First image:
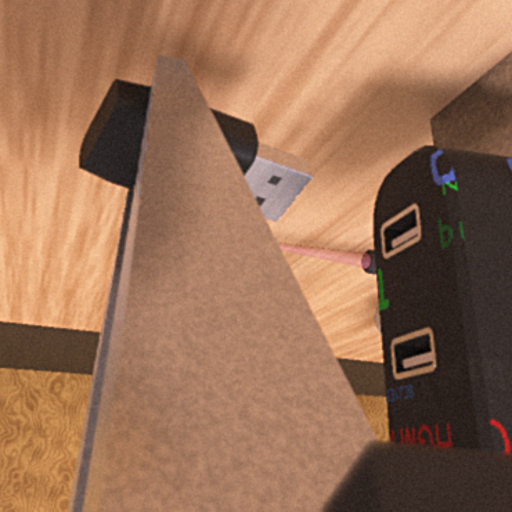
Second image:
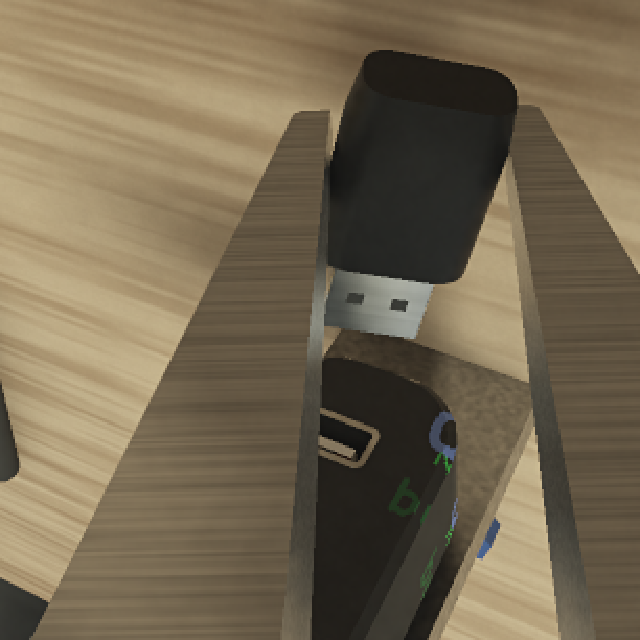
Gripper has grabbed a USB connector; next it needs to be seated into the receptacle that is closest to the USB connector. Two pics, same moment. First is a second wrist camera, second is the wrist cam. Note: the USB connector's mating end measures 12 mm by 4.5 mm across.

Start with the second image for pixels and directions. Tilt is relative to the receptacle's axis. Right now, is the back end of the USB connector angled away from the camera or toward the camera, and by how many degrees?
Toward the camera, 2.1 degrees

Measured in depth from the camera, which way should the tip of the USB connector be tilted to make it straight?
Toward the camera

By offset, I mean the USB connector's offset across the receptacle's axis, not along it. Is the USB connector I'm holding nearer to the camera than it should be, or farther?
It's nearer than it should be.

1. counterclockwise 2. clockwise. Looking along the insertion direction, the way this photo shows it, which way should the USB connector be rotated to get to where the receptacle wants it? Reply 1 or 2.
2

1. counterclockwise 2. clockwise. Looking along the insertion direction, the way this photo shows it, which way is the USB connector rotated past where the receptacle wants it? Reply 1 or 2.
1

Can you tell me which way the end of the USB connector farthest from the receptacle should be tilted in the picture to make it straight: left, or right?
Left

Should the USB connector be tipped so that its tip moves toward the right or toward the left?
Its tip should move toward the right.
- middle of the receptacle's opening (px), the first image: [400, 232]
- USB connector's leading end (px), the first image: [292, 191]
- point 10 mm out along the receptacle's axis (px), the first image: [348, 225]
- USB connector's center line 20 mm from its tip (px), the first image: [190, 156]
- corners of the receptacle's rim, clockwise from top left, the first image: [383, 229], [415, 208], [418, 235], [385, 254]
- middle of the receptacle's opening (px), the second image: [324, 432]
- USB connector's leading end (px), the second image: [367, 319]
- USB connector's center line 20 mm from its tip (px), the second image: [404, 200]
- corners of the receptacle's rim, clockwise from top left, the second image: [293, 403], [374, 434], [357, 463], [275, 430]
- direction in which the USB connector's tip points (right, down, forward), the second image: [-0.22, 0.79, 0.58]
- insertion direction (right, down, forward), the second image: [0.03, 0.81, 0.58]
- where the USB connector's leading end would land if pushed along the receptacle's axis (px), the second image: [374, 435]
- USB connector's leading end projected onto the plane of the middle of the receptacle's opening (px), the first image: [416, 208]
